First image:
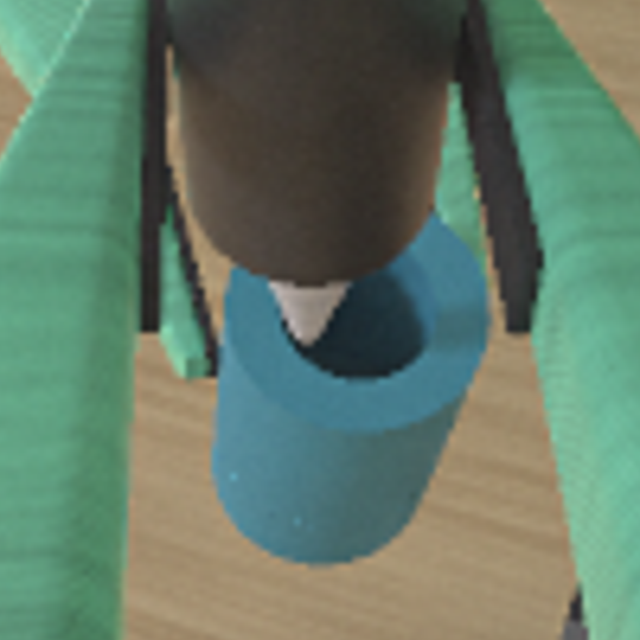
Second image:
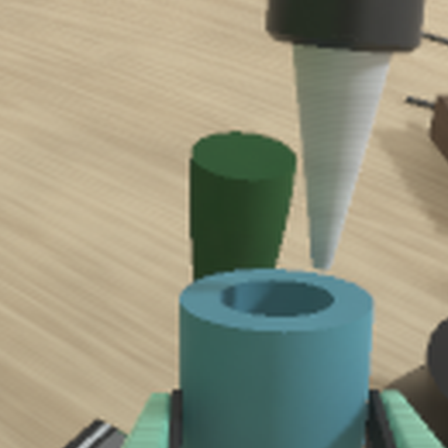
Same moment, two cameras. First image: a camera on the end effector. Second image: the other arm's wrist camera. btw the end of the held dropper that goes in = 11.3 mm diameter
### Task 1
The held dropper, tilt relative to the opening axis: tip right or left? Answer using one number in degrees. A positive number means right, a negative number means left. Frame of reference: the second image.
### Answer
-4

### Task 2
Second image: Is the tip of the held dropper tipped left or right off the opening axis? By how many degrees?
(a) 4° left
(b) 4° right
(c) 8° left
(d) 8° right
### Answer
a

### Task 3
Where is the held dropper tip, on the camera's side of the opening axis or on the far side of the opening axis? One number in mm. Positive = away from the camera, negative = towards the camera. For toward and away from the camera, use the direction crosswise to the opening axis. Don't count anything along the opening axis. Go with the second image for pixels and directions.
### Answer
2.8

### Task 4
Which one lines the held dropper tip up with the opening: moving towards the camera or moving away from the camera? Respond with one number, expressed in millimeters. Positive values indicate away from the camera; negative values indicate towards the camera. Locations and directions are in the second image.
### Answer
-2.8
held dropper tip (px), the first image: (307, 330)
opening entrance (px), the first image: (358, 307)
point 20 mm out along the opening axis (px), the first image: (385, 196)
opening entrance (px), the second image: (276, 297)
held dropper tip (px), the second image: (321, 267)
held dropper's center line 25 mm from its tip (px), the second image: (341, 51)
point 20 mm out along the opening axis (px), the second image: (280, 123)
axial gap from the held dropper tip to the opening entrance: 3.0 mm
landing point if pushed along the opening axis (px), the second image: (320, 291)
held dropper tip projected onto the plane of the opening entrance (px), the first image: (304, 344)

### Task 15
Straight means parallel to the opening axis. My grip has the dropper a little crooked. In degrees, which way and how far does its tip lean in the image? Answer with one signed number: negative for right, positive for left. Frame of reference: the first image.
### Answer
-3°

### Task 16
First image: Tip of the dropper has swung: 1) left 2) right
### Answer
2
